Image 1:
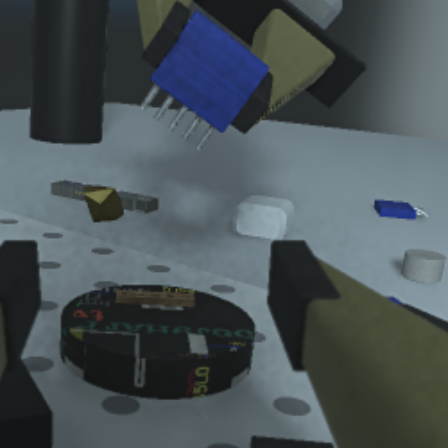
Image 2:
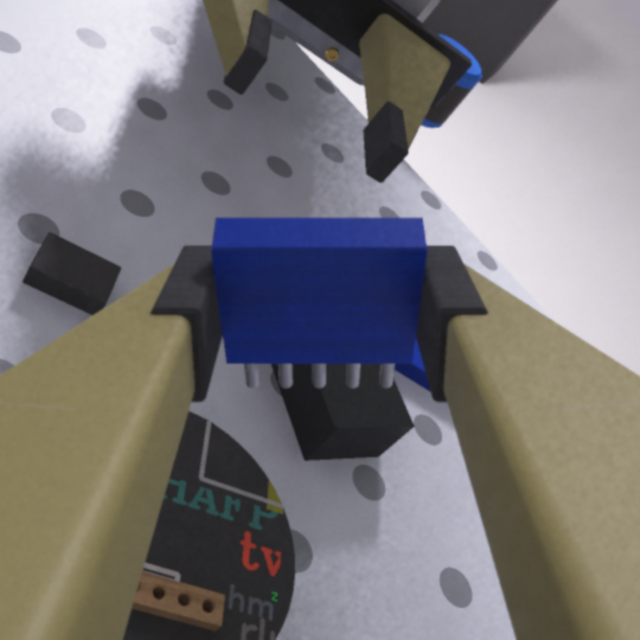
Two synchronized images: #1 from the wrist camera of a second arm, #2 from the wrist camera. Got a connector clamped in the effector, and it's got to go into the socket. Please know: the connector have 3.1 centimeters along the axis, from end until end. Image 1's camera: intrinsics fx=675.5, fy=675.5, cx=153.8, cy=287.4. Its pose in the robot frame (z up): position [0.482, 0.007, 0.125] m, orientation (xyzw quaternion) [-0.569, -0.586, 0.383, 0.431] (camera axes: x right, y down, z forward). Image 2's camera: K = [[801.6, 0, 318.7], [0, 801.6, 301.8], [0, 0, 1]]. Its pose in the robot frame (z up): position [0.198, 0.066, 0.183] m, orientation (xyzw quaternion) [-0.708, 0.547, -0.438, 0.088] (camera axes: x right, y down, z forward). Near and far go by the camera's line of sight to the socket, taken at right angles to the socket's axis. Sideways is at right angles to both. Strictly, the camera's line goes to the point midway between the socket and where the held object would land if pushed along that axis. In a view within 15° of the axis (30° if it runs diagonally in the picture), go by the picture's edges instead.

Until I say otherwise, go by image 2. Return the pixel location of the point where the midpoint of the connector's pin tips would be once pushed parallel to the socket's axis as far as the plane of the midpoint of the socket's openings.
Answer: (167, 540)
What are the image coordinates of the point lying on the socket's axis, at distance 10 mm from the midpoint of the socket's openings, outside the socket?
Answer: (182, 570)
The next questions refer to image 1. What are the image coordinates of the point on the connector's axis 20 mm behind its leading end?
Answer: (210, 72)
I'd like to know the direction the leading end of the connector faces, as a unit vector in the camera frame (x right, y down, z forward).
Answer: [-0.58, 0.79, 0.22]
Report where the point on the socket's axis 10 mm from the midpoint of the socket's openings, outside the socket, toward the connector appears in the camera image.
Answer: (157, 267)
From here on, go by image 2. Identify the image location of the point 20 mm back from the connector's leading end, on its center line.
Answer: (319, 292)
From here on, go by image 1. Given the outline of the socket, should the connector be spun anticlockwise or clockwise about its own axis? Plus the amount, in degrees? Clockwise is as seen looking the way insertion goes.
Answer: clockwise, 1.8°
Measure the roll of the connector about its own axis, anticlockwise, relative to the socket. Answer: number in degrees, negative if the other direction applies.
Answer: 1.8
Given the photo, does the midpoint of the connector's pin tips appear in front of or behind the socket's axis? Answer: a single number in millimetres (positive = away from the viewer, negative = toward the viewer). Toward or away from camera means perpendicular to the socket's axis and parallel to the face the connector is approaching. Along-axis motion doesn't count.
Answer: -10.6
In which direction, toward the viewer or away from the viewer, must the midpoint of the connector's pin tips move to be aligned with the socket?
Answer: away
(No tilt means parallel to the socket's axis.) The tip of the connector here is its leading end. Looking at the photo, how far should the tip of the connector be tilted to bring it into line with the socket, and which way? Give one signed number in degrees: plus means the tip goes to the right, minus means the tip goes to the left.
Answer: 31.3°
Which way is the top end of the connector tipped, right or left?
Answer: It's tipped right.
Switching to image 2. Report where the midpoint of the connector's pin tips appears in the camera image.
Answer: (319, 382)
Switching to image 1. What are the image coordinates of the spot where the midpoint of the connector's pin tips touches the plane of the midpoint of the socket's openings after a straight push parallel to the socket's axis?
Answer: (156, 306)
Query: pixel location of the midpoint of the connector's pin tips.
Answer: (169, 129)
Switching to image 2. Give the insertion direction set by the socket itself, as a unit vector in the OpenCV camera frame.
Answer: [-0.52, 0.60, 0.60]
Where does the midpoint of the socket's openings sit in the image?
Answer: (159, 592)
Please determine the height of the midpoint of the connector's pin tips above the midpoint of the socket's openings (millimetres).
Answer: 56.5 mm
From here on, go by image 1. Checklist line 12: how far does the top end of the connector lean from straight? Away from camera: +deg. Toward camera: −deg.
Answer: 5.0°
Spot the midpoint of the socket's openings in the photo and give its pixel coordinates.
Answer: (155, 294)
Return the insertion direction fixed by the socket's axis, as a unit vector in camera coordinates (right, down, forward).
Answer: [-0.07, 0.94, 0.33]
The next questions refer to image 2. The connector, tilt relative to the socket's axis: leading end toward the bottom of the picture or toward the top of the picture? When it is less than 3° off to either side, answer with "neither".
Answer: down
